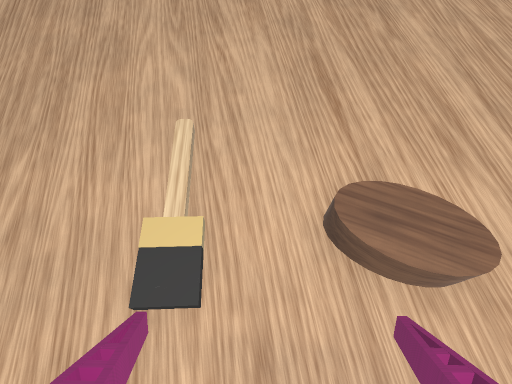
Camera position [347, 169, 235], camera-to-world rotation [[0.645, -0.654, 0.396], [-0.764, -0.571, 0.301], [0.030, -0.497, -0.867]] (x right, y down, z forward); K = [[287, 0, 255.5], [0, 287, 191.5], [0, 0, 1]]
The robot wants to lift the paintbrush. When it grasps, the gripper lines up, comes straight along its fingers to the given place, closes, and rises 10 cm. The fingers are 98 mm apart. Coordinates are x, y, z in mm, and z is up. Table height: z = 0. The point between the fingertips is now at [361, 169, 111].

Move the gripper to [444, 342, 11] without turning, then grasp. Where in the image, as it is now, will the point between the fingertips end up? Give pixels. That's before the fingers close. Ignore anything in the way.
[179, 140]

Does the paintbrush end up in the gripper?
Yes

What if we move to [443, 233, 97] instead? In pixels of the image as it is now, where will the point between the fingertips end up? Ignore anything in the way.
[271, 142]
